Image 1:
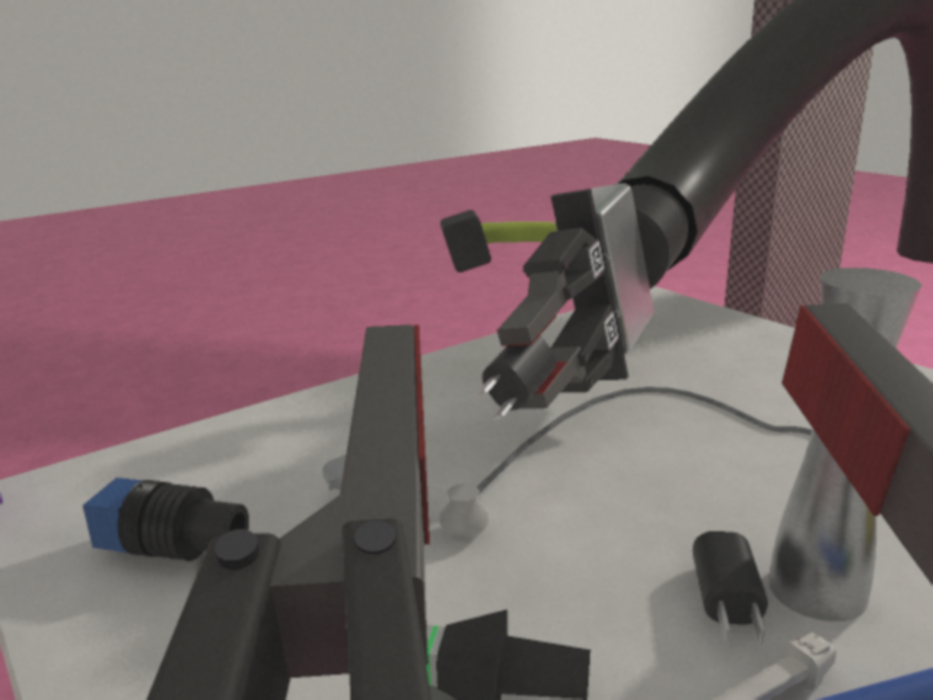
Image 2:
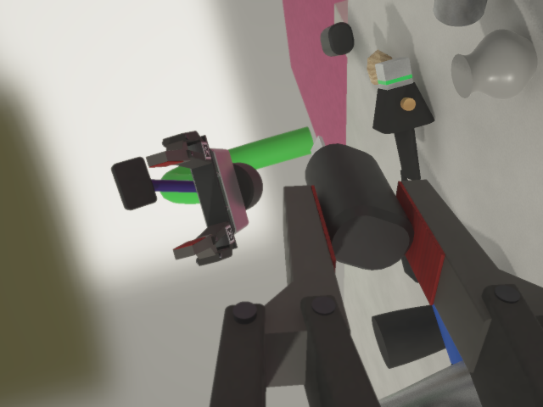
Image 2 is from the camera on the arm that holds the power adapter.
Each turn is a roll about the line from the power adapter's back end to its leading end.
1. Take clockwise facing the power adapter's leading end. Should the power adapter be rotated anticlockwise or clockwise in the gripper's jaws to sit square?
Clockwise

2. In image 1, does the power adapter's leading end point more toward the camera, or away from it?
Toward
